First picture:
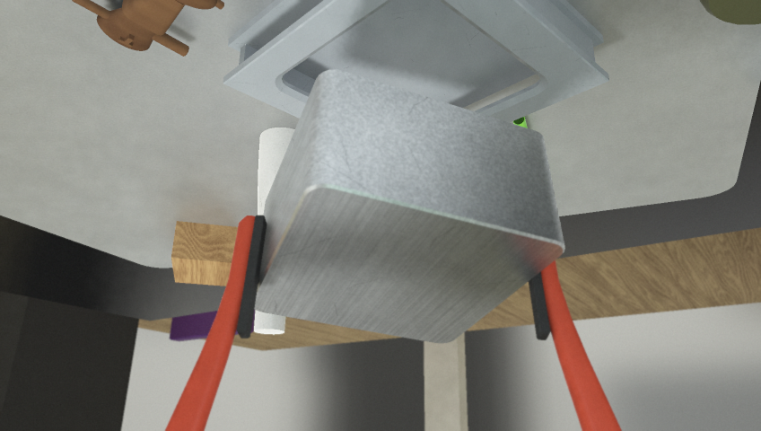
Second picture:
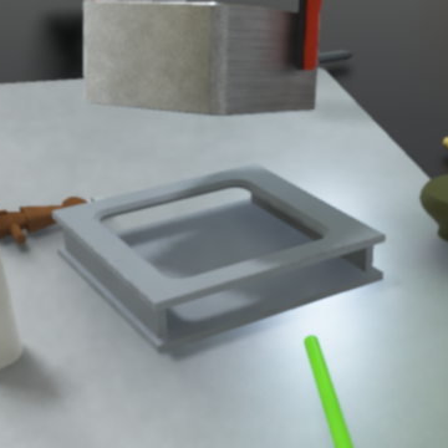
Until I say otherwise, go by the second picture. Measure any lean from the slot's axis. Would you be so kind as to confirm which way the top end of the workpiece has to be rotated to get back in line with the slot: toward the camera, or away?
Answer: Toward

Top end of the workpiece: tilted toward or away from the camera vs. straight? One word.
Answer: away

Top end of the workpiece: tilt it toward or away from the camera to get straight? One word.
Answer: toward

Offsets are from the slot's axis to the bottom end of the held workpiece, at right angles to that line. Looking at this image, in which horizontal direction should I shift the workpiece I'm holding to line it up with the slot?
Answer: To the right.

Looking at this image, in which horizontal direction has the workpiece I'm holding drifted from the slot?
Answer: To the left.

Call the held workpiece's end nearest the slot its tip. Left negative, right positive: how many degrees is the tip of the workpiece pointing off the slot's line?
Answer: -4°

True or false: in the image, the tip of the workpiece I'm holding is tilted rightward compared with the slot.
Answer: False

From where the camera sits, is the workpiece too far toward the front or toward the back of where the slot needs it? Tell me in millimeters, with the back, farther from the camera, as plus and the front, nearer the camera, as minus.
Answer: +14.5 mm

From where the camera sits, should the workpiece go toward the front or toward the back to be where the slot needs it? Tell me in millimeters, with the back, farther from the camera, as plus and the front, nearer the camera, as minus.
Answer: -14.5 mm

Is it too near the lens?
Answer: No
